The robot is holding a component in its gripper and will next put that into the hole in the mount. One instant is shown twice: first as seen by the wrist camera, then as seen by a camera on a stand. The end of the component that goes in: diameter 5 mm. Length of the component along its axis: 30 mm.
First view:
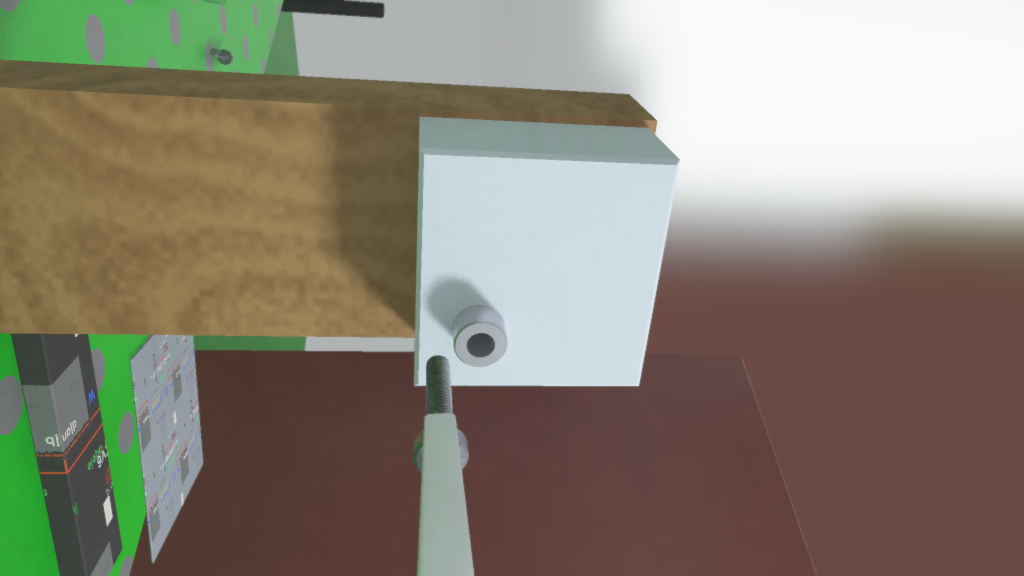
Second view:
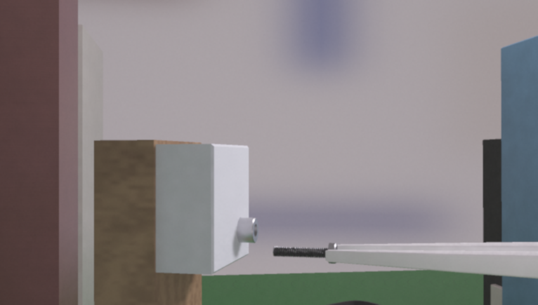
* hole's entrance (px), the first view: (480, 345)
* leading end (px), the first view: (437, 364)
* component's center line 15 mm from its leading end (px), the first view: (439, 407)
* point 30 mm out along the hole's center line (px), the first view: (492, 430)
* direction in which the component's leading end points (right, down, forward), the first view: [-0.11, -0.46, 0.88]
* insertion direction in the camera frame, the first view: [-0.11, -0.46, 0.88]
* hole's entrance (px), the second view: (255, 230)
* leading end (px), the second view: (274, 251)
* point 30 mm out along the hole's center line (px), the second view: (317, 231)
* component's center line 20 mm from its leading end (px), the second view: (315, 252)
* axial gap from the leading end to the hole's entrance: 9.2 mm
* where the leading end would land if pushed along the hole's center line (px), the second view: (255, 250)
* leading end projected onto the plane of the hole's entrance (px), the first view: (437, 341)
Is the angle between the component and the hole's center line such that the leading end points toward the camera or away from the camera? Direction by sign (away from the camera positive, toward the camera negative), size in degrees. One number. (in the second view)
0
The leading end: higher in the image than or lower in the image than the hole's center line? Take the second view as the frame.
lower
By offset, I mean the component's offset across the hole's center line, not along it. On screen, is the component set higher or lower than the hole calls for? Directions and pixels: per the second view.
lower
